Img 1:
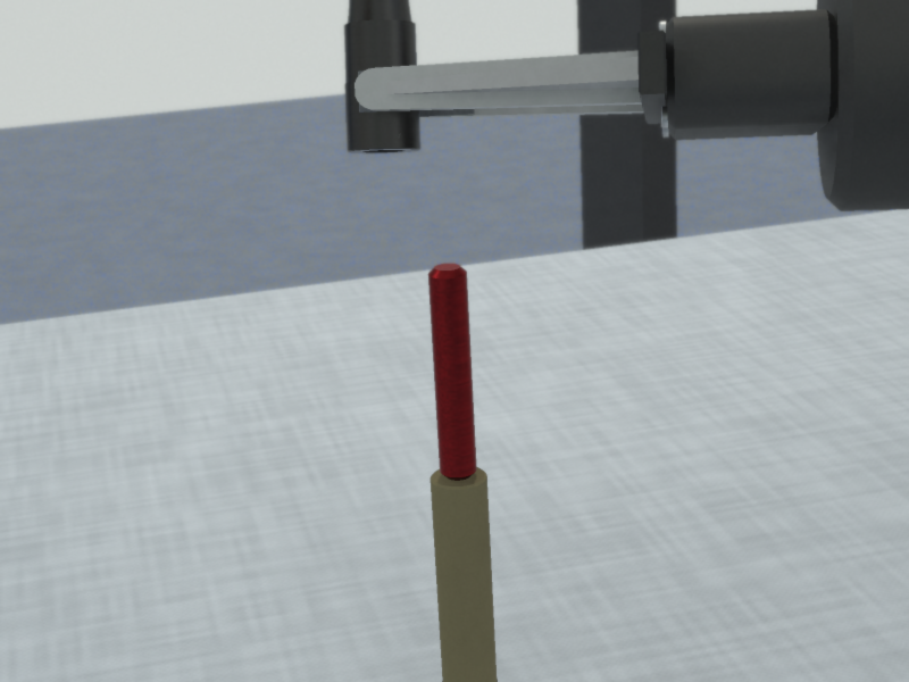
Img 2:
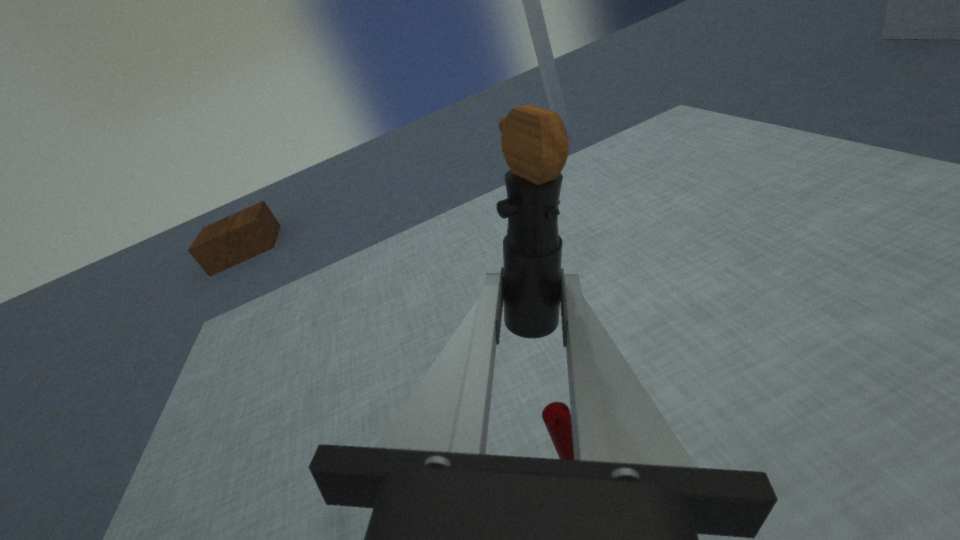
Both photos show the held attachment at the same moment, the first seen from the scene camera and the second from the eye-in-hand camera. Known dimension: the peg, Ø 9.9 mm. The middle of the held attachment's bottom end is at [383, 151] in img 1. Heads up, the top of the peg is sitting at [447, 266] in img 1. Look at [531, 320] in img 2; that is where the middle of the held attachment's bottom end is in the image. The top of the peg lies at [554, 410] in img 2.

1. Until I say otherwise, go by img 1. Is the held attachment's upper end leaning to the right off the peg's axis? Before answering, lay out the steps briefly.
Leading end at [383, 151]
30 mm back along its center line: [379, 29]
If it were straight, that would be at [375, 29]
The difference has a component of 3.7 px to the right
At about 4.08 px/mm, that's 3.7 / 4.08 = 0.9 mm
Its upper end leans asin(0.9 / 30) = 2° that way, so its leading end points to the left
Final answer: Yes

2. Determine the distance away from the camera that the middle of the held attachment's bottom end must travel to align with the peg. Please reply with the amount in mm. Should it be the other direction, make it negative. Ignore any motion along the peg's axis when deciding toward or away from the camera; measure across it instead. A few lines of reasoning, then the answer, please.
Img 1: leading end at [383, 151], peg at [447, 266]
Img 2: leading end at [531, 320], peg at [554, 410]
Let g be the gap along the axis, d the offset away from img 1's camera, and s the offset to the right in img 1
s ≈ -14.1 mm
In img 1 it looks 29.5 mm out along the axis: 0.96 g + 0.29 d + 0.01 s = 29.5
In img 2 it looks 3.9 mm across the axis (right is positive): 0.99 d - 0.11 s = 3.9
Solving: g = 30.2 mm, d = 2.4 mm
Final answer: -2.4

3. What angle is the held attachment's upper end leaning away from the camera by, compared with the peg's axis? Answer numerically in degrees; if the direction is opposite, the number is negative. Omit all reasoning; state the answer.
+16

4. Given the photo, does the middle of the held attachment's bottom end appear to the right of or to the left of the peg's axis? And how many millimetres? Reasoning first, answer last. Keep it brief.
Leading end at [383, 151], peg at [447, 266]
Gap along the axis ≈ 30.2 mm
Pushed straight on, it lands at [391, 267]
Its miss has a component of 55.4 px to the left
Scale that way ≈ 3.93 px/mm
Offset = 55.4 / 3.93 = 14.1 mm
Final answer: Left, 14.1 mm
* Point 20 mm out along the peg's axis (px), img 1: [442, 190]
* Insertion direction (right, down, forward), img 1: [0.05, 0.94, 0.34]
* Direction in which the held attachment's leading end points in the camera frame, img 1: [0.03, 1.00, 0.06]
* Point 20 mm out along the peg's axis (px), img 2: [539, 372]
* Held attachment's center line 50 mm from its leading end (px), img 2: [533, 183]
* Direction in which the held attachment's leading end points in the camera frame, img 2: [0.05, 0.82, 0.56]
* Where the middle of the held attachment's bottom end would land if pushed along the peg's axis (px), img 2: [553, 378]
